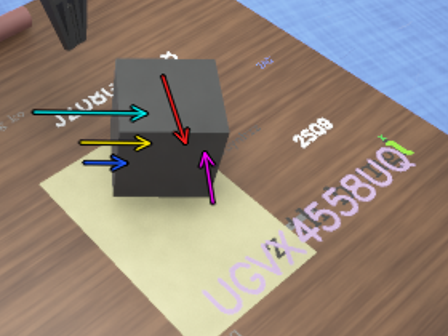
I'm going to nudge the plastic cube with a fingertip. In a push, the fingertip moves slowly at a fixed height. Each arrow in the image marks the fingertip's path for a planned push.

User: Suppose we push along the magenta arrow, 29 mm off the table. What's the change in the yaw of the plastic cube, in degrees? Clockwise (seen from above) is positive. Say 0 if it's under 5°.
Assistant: -27
